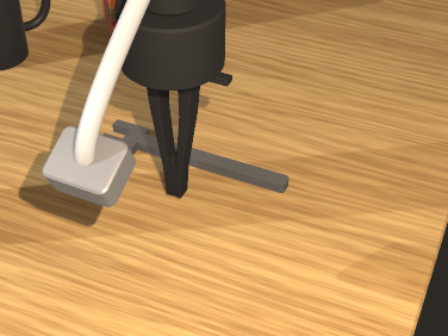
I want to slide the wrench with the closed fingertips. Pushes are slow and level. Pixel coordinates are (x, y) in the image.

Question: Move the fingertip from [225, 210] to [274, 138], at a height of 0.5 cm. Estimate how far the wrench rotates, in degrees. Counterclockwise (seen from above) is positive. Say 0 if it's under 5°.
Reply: 36
